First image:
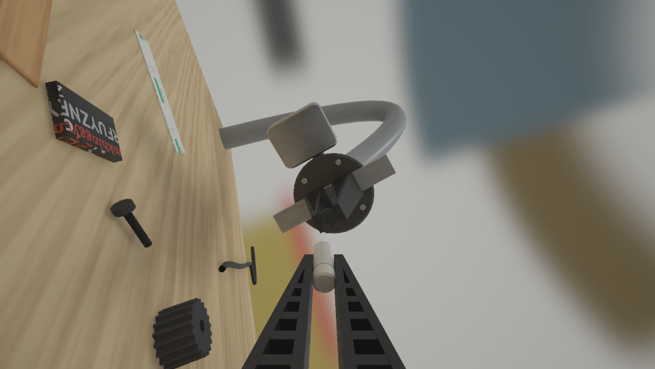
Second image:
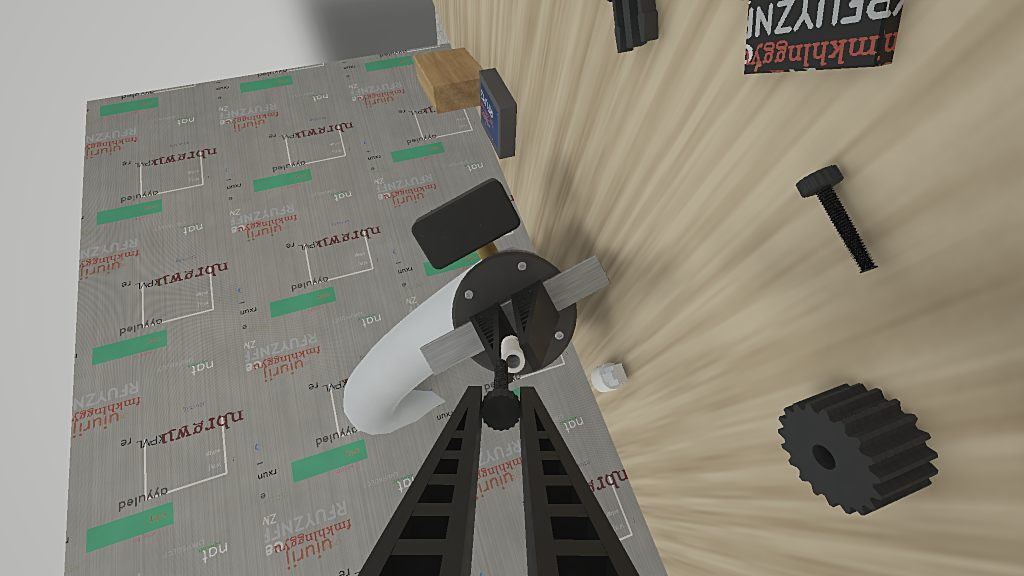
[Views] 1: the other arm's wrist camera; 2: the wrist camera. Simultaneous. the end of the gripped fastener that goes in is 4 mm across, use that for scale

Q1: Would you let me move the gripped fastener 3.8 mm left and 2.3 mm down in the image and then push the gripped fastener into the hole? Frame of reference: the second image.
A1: Not yet. That move goes the wrong way. Tilt the gripped fastener's back end 10° up in the image, pivoting on its leading end. Shift the gripped fastener 3.8 mm right and 2.3 mm down in the image. Then slide it straight in.
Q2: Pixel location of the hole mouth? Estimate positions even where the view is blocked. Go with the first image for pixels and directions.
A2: (322, 249)
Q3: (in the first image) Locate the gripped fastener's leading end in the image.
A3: (327, 229)
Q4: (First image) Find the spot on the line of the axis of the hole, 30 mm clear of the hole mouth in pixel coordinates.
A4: (321, 222)
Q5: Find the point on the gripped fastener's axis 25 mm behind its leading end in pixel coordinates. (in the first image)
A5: (329, 217)
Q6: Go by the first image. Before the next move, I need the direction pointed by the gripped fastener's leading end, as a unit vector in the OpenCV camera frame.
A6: [-0.06, 0.08, -0.99]
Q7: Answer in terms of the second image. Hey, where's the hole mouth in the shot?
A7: (513, 361)
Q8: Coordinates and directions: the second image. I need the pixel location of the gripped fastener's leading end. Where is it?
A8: (501, 364)
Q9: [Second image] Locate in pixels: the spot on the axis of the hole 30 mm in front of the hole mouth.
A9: (516, 391)
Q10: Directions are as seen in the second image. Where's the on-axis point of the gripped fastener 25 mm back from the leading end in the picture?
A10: (500, 408)
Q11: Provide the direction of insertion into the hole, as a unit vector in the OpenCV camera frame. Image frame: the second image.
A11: [-0.01, -0.08, 1.00]
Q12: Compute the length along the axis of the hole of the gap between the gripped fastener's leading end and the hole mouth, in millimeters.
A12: 12.4 mm
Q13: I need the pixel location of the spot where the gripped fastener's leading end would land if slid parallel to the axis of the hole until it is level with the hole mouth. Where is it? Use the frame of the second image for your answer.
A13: (501, 354)
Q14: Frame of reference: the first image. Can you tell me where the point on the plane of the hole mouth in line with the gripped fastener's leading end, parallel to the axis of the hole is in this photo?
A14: (328, 241)
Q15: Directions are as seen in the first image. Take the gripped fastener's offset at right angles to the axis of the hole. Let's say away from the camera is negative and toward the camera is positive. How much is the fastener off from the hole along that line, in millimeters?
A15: +3.6 mm
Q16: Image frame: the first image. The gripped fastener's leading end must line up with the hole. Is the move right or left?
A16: left
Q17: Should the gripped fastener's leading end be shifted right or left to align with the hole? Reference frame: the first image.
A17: left
